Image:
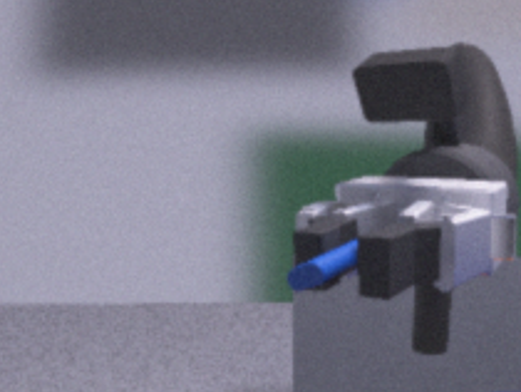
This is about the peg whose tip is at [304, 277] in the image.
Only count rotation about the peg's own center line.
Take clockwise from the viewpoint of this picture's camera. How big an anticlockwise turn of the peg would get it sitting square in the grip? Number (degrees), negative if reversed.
-24
